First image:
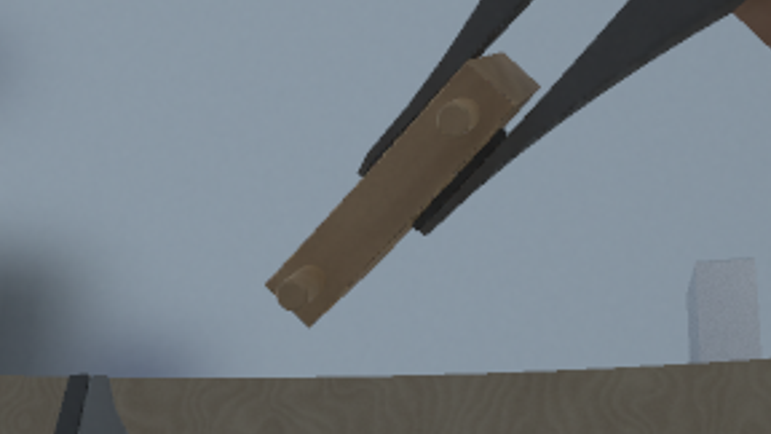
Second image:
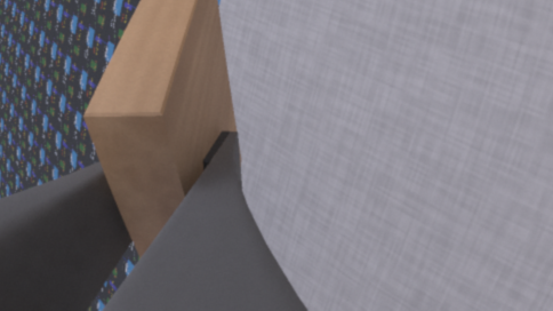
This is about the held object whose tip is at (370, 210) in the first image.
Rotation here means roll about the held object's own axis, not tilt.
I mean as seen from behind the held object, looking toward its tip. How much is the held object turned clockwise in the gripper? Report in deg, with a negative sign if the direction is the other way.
0.0
